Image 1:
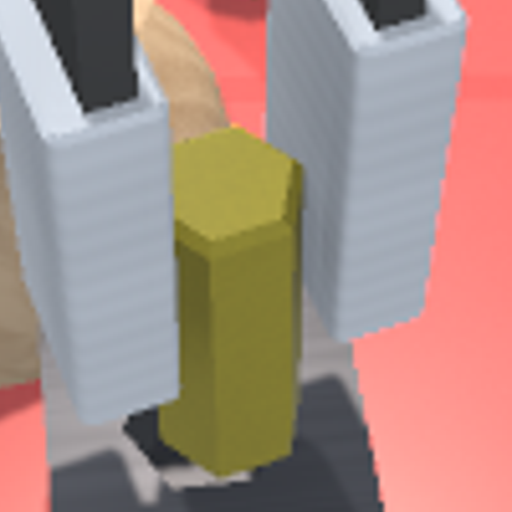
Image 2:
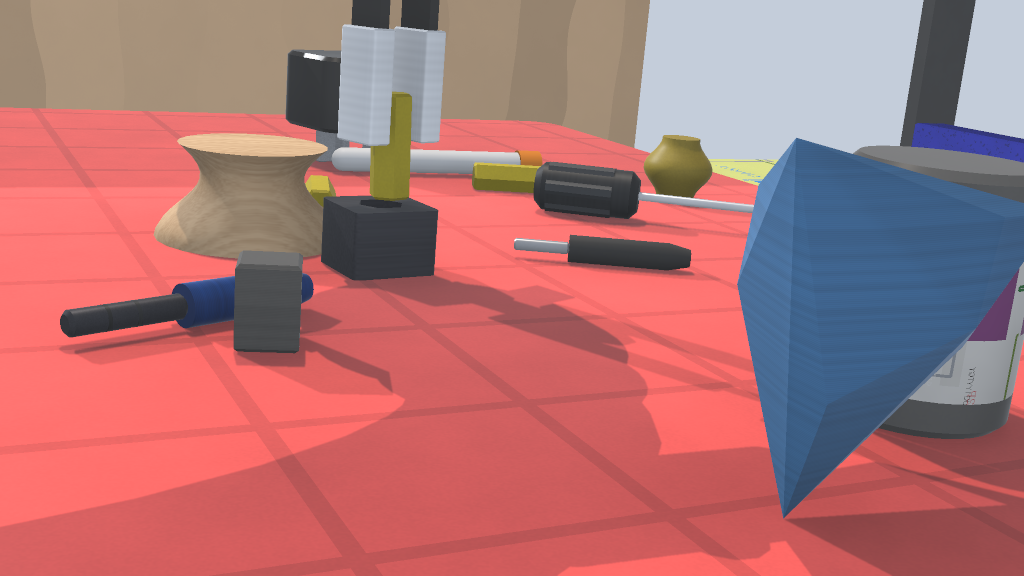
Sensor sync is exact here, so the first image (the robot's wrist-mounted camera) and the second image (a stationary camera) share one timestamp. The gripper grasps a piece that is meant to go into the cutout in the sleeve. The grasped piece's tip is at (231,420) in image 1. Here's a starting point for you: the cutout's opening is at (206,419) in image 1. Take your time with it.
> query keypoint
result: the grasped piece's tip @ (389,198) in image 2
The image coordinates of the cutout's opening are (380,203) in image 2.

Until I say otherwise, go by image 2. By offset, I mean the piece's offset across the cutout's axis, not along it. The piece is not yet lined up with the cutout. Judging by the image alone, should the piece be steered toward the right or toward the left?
Toward the left
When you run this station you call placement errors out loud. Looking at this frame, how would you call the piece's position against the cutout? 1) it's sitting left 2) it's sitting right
2
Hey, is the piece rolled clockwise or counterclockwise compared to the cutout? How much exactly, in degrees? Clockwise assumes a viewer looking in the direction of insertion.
counterclockwise, 14°
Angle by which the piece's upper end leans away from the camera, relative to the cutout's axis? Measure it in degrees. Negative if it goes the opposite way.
+1
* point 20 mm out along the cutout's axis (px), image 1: (203,286)
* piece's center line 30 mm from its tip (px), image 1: (223,194)
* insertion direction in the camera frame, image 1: [-0.04, 0.60, 0.80]
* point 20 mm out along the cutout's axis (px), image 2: (384,137)
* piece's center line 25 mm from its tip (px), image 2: (391,114)
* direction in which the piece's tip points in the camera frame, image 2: [-0.05, 0.97, 0.23]
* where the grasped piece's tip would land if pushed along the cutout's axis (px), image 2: (388,204)
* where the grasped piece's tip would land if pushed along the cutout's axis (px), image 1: (231,432)
